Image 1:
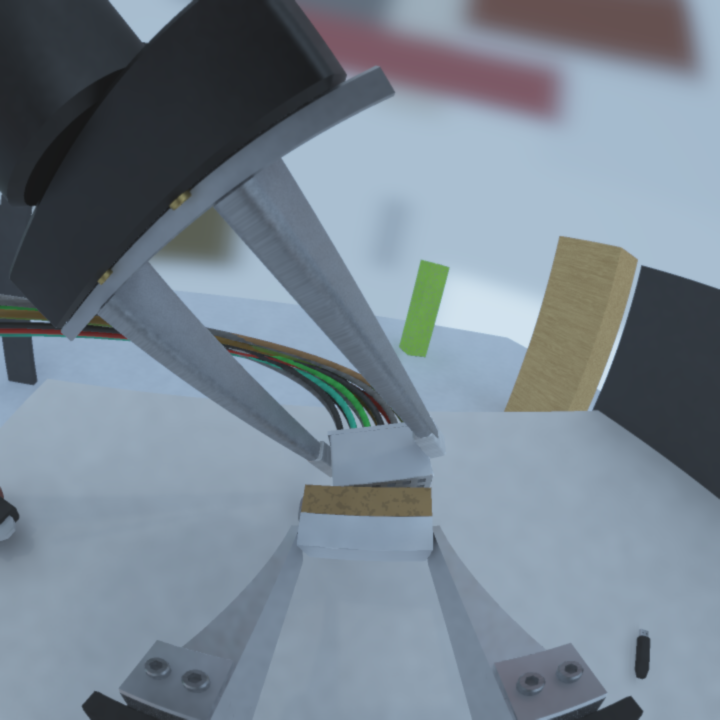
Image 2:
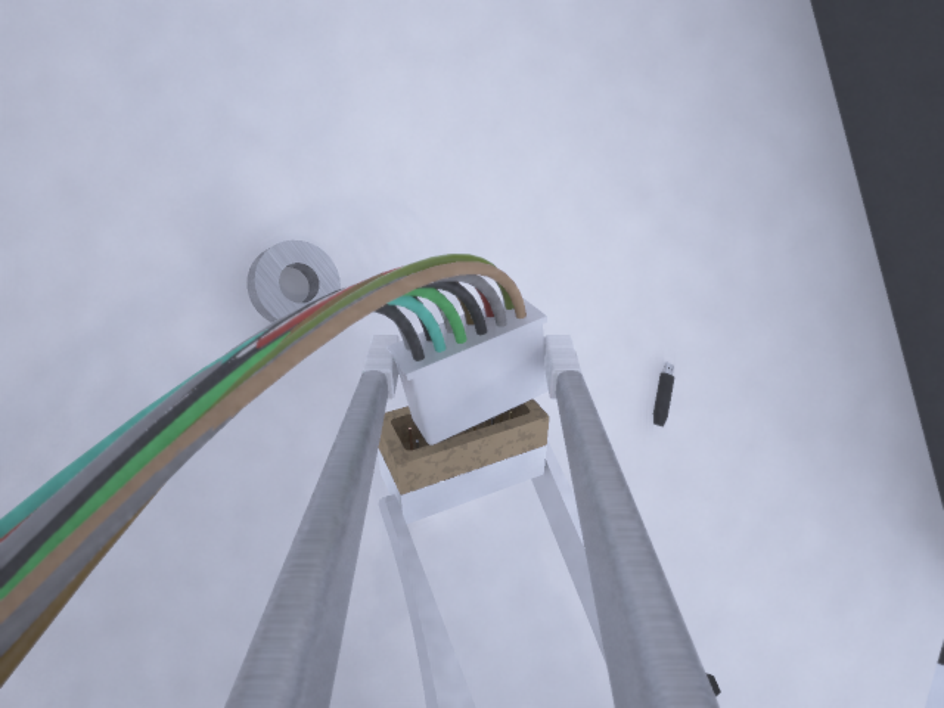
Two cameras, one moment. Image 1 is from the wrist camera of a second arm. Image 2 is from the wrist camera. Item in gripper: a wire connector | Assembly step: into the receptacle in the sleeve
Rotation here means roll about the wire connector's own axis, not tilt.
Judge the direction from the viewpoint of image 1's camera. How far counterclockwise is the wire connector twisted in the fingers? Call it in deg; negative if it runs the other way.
-26
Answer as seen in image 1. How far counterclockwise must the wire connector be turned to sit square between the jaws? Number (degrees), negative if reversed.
26
